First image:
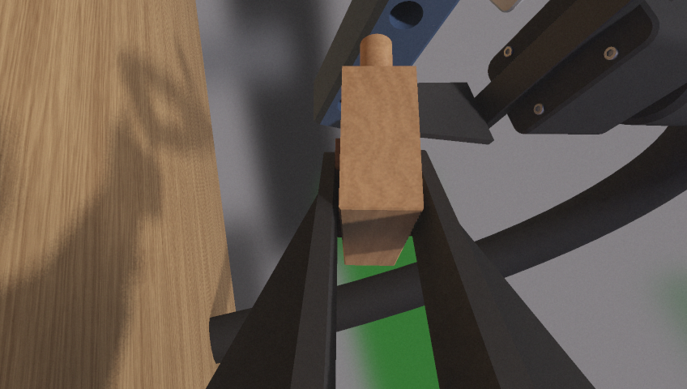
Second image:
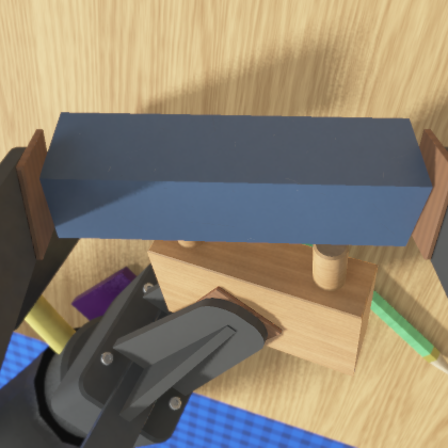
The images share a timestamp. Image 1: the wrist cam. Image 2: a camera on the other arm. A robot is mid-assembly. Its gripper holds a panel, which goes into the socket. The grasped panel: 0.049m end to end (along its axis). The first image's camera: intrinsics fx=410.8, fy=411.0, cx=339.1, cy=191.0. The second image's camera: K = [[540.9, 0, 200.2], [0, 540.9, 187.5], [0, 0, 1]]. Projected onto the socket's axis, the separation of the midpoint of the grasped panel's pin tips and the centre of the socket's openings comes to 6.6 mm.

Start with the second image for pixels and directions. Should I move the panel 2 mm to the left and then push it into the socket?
No. Tilt the panel's tail end 8° to the left, pivoting on its leading end. Twist it 23° clockwise, as seen from its tail end. Then make that move, and guide it straight in.
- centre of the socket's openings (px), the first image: (374, 66)
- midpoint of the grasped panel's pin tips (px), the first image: (372, 87)
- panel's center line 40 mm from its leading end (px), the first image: (373, 211)
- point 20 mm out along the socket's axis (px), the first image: (379, 118)
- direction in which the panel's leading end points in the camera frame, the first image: [0.02, -0.94, 0.35]
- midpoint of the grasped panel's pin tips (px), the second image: (253, 223)
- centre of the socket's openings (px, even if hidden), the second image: (244, 206)
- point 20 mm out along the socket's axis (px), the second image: (241, 254)
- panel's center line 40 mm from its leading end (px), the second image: (262, 304)
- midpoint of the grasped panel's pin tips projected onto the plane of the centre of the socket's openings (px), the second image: (254, 206)
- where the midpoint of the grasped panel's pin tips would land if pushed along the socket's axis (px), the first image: (371, 71)
